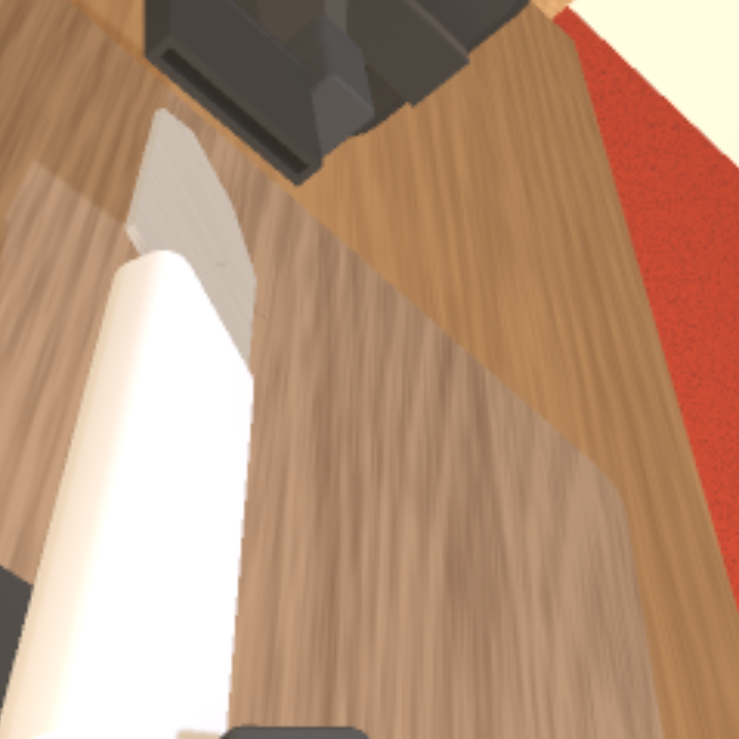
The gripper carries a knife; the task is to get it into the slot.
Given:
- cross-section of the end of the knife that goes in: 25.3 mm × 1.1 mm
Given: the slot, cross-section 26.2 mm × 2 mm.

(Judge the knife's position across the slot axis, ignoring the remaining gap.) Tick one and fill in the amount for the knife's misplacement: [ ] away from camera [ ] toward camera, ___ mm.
Away from camera, 1 mm

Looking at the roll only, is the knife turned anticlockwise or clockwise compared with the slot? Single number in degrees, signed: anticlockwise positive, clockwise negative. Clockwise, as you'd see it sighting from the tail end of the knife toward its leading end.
-18

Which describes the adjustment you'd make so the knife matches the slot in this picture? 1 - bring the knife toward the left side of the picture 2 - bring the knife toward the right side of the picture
2

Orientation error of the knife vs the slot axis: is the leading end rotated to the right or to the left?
right

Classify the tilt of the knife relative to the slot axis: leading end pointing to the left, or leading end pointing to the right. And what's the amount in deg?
right, 5°

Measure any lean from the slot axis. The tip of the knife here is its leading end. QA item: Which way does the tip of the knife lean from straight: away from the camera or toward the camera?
The tip leans 10° away from the camera.
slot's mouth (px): (236, 113)
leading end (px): (211, 169)
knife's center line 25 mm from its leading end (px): (196, 262)
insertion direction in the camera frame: [0.00, -0.59, 0.81]
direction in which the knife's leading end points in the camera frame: [0.10, -0.44, 0.89]
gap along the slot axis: 12 mm
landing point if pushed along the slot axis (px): (207, 120)
